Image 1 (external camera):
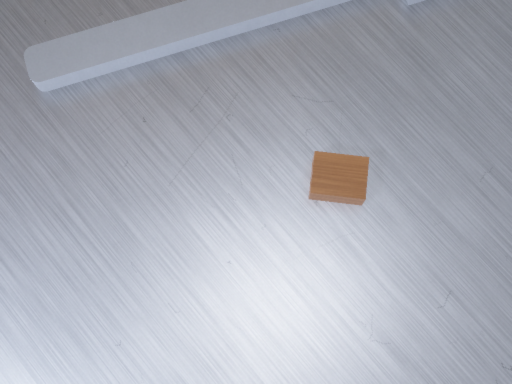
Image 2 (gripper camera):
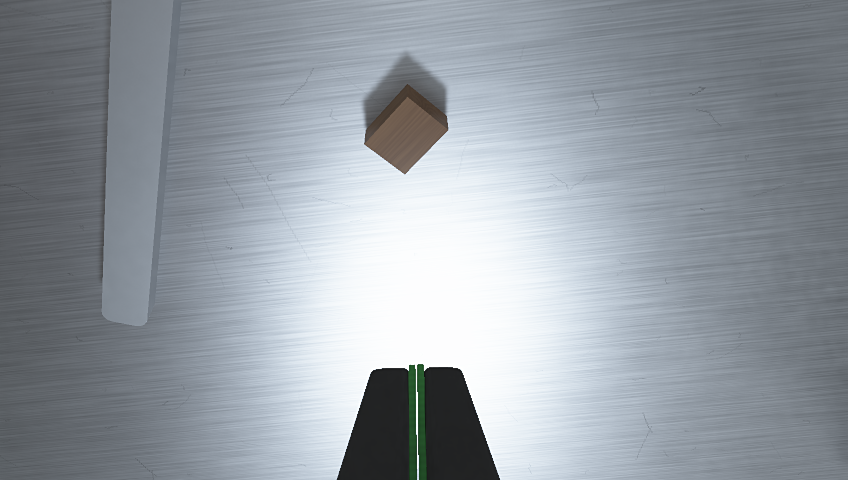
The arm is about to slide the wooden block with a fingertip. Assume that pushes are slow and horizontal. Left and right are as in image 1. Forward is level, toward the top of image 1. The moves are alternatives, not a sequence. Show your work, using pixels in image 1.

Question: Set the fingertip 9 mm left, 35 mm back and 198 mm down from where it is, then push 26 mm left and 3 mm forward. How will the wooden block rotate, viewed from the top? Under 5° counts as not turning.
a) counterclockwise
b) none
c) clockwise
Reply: Center of mass: (338, 178)
Path: (395, 197) to (348, 192)
Looking along the push, its line passes 7 mm left of the center of mass.
Pushing on the left turns it clockwise.
Answer: c

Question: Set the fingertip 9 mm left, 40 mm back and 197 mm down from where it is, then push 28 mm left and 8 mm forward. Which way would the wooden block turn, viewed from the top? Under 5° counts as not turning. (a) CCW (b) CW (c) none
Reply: Center of mass: (338, 178)
Path: (397, 207) to (345, 193)
Looking along the push, its line passes 7 mm left of the center of mass.
Pushing on the left turns it clockwise.
Answer: b

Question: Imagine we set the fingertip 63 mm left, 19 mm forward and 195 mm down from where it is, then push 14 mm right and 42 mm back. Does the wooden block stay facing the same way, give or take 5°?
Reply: Center of mass: (338, 178)
Path: (296, 103) to (323, 175)
Looking along the push, its line passes 8 mm right of the center of mass.
Pushing on the right turns it counterclockwise.
Answer: No.

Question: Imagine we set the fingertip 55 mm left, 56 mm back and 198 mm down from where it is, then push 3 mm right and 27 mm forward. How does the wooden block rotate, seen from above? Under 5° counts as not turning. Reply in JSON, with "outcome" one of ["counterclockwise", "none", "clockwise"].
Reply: Center of mass: (338, 178)
Path: (313, 235) to (318, 186)
Looking along the push, its line passes 10 mm left of the center of mass.
Pushing on the left turns it clockwise.
Answer: {"outcome": "clockwise"}

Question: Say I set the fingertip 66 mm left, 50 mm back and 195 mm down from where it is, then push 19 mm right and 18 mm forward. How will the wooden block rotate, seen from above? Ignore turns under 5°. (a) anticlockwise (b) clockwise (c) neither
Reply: Center of mass: (338, 178)
Path: (293, 224) to (326, 190)
Looking along the push, its line passes 1 mm right of the center of mass.
The fingertip meets that side 38° from head-on, so it slides along it, and the force ends up left of the center of mass.
That turns it clockwise.
Answer: b

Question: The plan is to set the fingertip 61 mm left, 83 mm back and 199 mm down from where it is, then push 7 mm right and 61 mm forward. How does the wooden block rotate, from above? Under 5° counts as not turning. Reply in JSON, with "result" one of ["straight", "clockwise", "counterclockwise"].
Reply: Center of mass: (338, 178)
Path: (301, 287) to (313, 177)
Looking along the push, its line passes 14 mm left of the center of mass.
Pushing on the left turns it clockwise.
Answer: {"result": "clockwise"}
